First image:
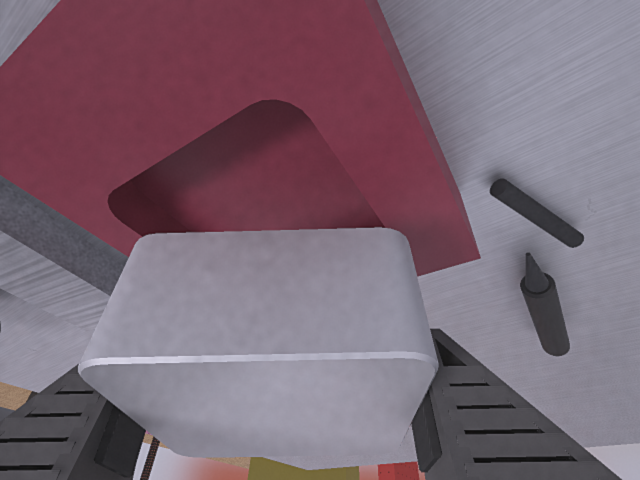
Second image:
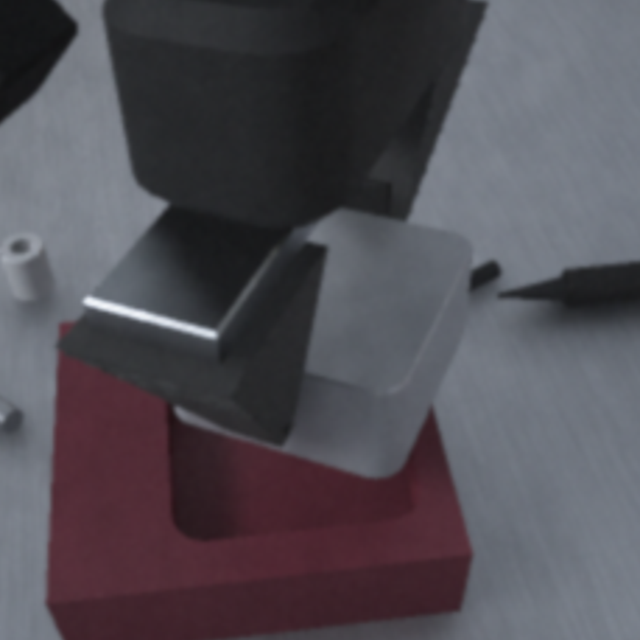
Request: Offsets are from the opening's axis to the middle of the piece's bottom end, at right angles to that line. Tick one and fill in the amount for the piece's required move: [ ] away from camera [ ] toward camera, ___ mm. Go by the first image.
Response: Toward camera, 4.8 mm
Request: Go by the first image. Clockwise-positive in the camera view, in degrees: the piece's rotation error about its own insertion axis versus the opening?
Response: 30.1°
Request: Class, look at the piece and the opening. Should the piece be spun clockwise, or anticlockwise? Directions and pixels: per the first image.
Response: anticlockwise
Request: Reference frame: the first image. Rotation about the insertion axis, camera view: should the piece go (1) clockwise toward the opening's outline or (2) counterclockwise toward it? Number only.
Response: 2
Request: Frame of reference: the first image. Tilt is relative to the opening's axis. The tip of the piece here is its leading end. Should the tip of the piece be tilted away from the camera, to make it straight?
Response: No
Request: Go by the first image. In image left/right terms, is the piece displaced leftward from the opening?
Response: No
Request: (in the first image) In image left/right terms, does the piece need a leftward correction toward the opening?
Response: Yes
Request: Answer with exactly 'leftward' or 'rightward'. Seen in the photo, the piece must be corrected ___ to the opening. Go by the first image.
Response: leftward
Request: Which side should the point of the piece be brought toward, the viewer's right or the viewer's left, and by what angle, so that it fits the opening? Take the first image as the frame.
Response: The viewer's right, 2.6°
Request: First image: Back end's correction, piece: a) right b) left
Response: b
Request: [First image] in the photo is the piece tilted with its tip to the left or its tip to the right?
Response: left
